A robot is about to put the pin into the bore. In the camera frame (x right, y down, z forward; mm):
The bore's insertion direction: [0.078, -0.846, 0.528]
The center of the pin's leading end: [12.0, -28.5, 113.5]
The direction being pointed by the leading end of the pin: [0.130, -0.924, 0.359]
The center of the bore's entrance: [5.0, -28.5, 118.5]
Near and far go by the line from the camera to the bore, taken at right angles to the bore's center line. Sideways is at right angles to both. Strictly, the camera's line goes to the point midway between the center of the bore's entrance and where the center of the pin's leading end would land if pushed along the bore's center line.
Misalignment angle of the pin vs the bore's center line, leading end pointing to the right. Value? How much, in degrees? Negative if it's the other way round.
3
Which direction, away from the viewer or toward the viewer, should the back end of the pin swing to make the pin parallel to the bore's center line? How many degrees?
Toward, 11 degrees
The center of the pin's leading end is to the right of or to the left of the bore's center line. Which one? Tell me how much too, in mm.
Right, 7 mm
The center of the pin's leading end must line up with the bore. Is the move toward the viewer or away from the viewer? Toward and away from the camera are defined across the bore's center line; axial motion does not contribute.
Away
